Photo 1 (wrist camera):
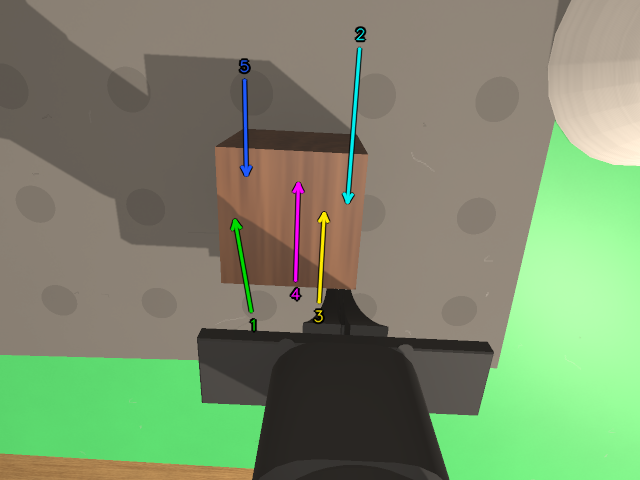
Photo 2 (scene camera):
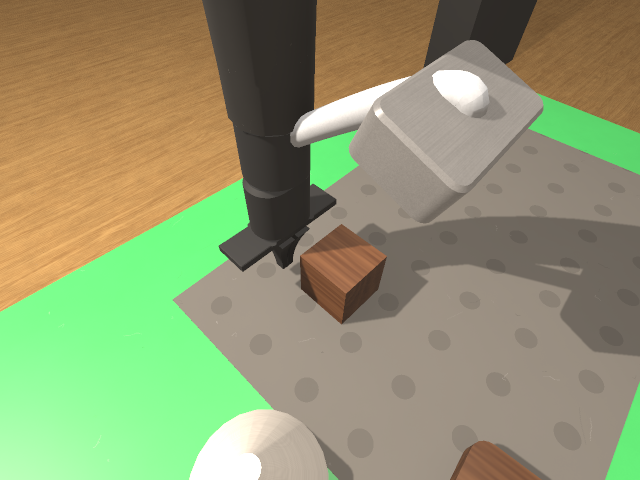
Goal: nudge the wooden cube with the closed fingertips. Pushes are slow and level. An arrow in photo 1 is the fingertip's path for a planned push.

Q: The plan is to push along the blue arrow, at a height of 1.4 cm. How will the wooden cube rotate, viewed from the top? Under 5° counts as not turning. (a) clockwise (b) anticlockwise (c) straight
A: b
